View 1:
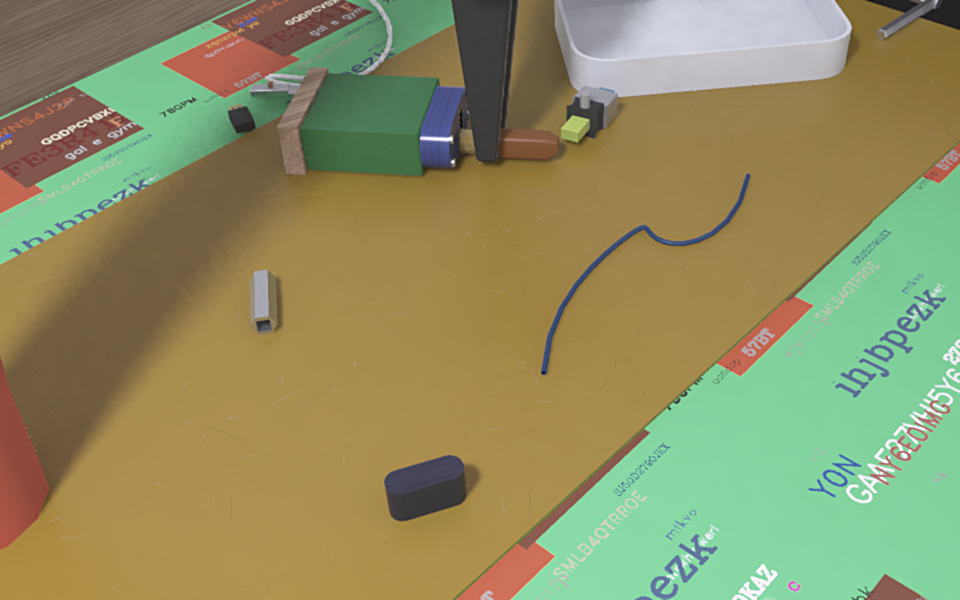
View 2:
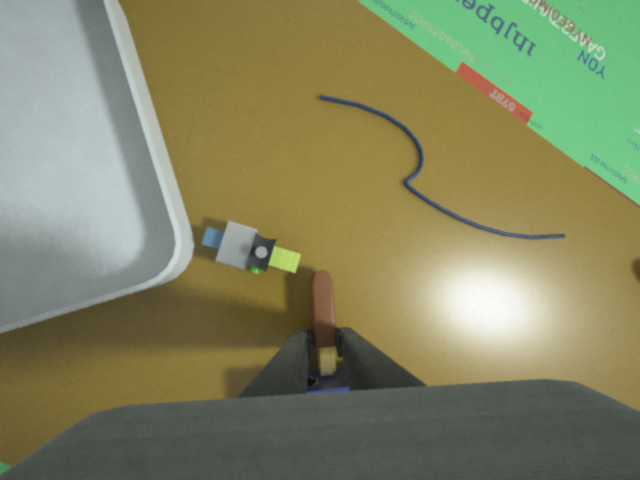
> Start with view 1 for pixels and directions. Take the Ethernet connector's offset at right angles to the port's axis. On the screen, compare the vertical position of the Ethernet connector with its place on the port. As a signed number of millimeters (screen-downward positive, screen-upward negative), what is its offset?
+13 mm
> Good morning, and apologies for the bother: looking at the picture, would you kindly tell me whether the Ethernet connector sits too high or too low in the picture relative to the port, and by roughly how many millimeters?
Too low, by 13 mm
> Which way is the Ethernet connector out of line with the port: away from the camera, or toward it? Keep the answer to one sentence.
It is out of line toward the camera.
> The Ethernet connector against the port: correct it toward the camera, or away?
away
